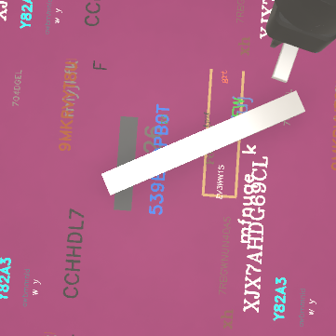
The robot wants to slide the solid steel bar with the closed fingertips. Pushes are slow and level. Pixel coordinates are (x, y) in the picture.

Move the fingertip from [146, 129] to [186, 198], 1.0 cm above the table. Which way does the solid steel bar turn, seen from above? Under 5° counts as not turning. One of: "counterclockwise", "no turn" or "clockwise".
counterclockwise
